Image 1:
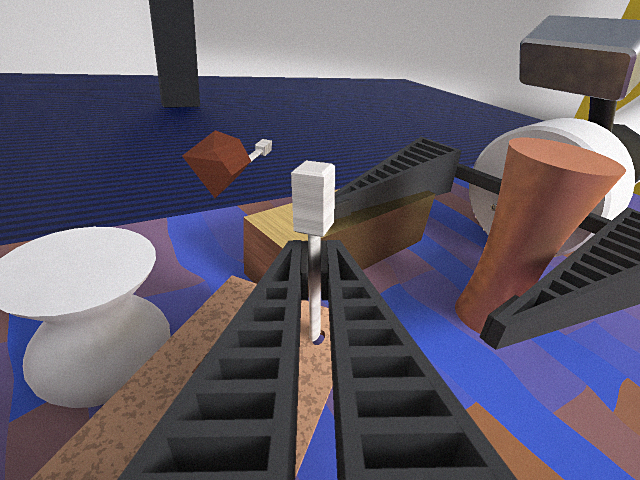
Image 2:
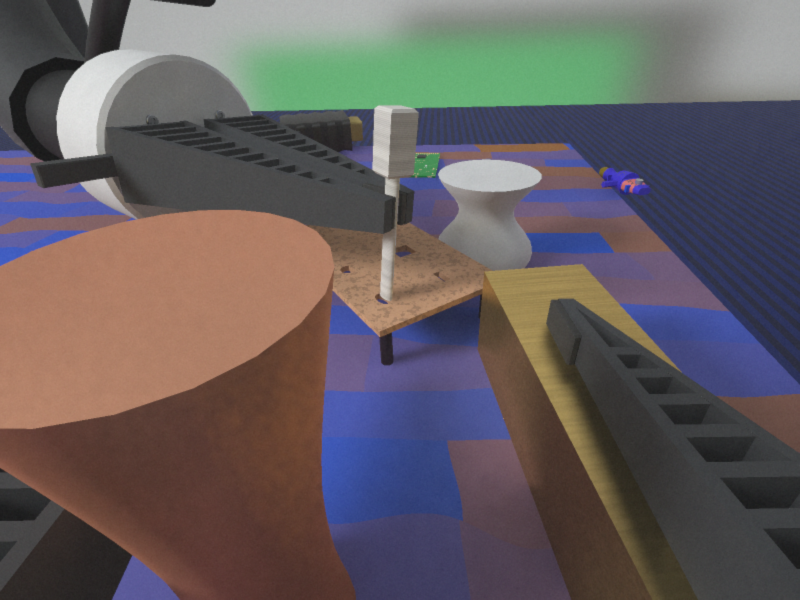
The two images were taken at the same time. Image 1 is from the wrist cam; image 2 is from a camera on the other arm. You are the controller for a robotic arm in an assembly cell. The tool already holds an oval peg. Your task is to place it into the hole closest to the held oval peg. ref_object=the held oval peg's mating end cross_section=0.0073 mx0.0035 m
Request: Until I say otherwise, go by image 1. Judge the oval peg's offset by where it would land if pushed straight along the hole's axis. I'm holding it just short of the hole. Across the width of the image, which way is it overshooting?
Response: To the left.

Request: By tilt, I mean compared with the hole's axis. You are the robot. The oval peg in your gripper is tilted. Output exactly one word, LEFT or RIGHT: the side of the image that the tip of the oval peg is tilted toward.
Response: RIGHT

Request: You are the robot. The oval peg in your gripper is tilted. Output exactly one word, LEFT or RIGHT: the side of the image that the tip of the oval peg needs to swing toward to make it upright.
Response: LEFT

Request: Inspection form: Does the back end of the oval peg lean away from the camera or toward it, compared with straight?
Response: The back end leans 2° away from the camera.

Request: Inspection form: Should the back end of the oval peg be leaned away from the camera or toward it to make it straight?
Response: The back end should be leaned 2° toward the camera.

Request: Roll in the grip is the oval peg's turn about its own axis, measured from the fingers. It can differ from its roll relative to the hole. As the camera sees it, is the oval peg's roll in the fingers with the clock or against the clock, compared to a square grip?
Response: with the clock

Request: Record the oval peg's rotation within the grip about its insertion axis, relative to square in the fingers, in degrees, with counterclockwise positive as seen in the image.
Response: -22°
